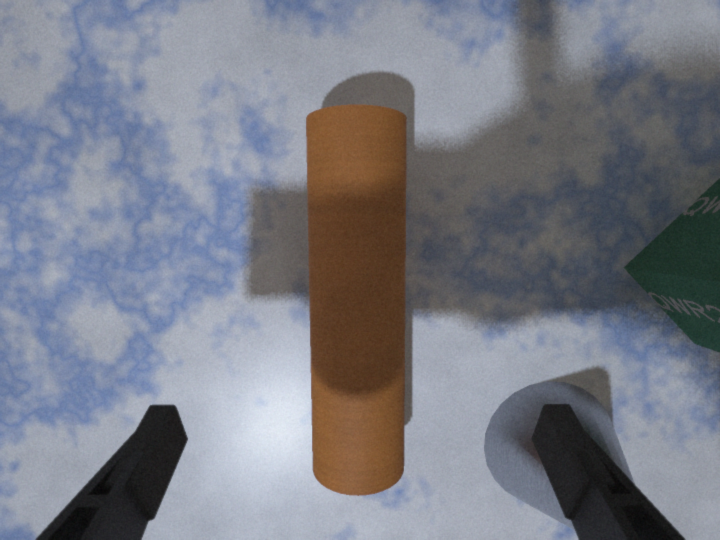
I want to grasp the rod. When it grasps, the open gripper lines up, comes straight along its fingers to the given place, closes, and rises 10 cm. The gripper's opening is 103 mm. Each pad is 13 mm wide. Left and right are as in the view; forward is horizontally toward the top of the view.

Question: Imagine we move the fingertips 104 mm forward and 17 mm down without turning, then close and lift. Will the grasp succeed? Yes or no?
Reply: No

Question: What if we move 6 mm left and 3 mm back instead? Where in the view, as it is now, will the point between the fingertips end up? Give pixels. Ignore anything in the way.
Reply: [338, 430]

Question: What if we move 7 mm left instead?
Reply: [337, 421]

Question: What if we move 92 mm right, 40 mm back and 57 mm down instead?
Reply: [564, 445]
